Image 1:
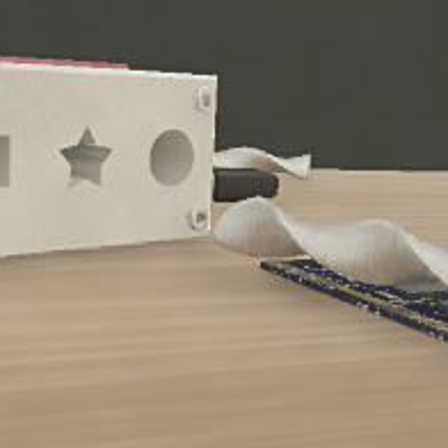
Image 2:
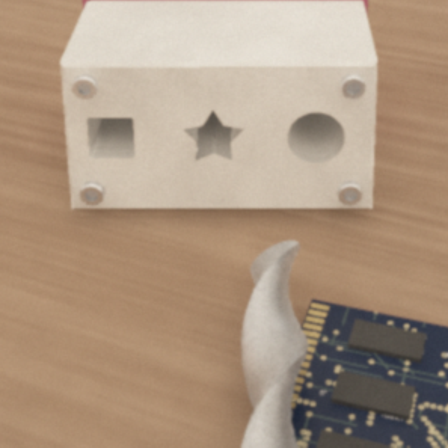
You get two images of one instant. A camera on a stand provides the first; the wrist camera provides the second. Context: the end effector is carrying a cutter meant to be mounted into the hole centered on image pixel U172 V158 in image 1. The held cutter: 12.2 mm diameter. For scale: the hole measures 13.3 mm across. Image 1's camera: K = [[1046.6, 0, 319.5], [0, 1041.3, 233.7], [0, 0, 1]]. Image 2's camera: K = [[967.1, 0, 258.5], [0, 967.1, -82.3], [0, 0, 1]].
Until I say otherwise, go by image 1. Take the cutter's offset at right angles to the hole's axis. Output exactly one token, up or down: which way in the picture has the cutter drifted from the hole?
down
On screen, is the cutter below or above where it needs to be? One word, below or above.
below
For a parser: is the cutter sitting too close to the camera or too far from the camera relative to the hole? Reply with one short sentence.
It is too close to the camera.
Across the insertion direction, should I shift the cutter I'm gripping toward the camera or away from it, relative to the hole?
I should shift it away from the camera.
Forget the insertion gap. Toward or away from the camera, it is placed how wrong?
Too much toward the camera
